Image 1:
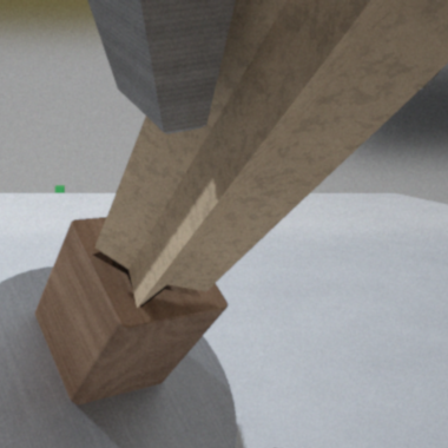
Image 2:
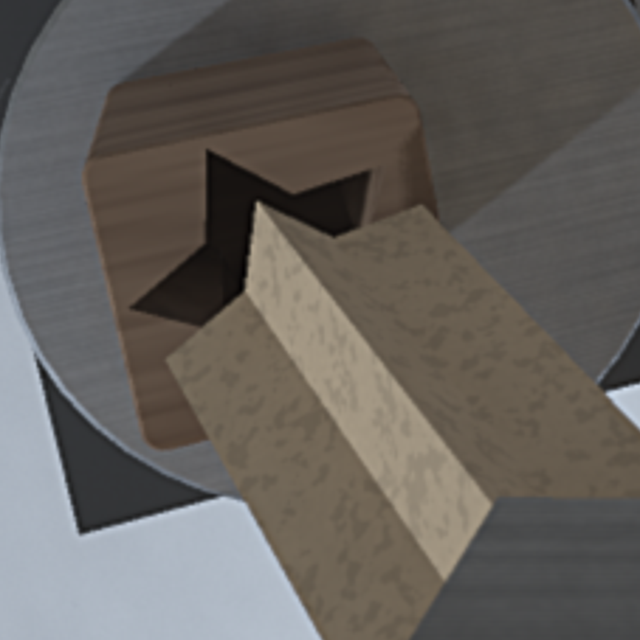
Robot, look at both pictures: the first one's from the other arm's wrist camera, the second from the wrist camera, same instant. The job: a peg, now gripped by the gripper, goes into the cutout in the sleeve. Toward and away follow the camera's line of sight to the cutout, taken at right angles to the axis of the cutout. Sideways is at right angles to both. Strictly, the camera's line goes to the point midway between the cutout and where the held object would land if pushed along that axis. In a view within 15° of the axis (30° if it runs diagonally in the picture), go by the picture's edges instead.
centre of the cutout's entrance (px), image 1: x=149, y=262
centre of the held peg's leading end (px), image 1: x=155, y=253
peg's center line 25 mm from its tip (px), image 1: x=191, y=200
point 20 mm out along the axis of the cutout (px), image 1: x=186, y=202
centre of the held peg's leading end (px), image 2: x=313, y=309
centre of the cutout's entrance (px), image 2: x=282, y=272
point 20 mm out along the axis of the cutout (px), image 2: x=295, y=342
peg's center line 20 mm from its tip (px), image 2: x=397, y=422
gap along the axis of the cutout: 6 mm
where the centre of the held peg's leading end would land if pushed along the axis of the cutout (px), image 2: x=308, y=289
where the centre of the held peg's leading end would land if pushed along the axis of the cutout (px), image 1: x=145, y=270

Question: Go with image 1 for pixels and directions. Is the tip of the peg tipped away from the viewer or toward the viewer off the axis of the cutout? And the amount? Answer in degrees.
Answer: 21 degrees away

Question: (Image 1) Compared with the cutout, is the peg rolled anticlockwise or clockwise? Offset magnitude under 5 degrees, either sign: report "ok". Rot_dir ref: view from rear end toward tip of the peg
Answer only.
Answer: ok

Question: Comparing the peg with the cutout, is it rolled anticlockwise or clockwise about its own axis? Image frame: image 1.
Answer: clockwise

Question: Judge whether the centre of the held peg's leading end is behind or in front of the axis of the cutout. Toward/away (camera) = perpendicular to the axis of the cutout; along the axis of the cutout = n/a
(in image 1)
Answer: in front

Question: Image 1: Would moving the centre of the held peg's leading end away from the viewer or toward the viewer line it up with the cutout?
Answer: away

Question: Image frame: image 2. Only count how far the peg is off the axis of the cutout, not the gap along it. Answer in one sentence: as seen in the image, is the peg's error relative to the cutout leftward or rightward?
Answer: Its error is rightward.

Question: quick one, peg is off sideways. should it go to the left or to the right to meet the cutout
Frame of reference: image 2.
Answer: to the left

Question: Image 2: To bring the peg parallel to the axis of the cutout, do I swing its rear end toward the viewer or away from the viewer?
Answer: toward
